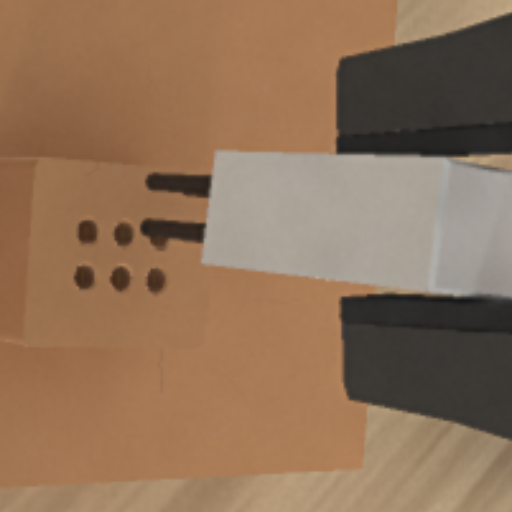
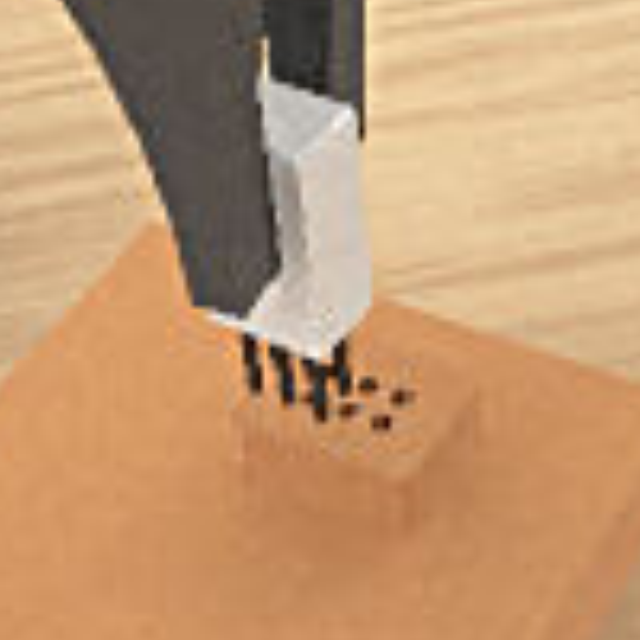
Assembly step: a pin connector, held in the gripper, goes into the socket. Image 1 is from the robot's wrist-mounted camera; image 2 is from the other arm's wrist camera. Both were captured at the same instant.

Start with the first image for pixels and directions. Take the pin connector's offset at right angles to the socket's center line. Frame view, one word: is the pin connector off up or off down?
up
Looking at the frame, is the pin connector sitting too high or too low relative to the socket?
Too high
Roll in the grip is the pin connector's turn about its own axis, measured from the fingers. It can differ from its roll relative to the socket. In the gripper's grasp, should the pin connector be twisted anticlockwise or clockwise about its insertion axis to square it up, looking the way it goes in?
Anticlockwise
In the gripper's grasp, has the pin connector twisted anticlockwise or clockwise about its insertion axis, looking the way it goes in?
Clockwise
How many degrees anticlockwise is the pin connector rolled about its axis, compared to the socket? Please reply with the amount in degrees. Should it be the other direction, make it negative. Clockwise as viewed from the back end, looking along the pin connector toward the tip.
-3
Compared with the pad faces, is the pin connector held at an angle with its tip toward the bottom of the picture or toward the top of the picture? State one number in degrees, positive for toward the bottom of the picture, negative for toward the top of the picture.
-4
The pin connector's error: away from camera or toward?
Away from the camera.
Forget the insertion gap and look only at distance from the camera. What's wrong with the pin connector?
Too far from the camera.
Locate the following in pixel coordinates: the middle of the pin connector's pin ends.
(185, 209)
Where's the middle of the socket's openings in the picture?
(123, 256)
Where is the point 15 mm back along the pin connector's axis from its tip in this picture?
(325, 220)
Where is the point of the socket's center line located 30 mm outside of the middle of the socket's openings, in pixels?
(422, 286)
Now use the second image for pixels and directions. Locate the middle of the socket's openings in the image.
(356, 396)
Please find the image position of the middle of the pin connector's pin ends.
(300, 389)
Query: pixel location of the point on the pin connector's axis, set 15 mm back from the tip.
(283, 259)
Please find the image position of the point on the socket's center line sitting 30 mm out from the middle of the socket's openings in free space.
(327, 129)
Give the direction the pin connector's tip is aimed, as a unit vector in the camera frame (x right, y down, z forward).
[0.07, 0.71, 0.70]
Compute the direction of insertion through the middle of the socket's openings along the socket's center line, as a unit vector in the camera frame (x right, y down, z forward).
[0.07, 0.70, 0.71]
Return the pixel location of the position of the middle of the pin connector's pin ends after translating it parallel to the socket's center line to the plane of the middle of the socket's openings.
(303, 414)
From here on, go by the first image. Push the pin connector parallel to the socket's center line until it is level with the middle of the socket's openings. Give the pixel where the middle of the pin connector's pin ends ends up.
(159, 208)
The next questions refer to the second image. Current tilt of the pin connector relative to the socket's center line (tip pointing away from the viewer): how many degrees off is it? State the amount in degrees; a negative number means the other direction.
-1
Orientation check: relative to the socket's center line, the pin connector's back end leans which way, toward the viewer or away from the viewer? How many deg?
Away, 1 degree
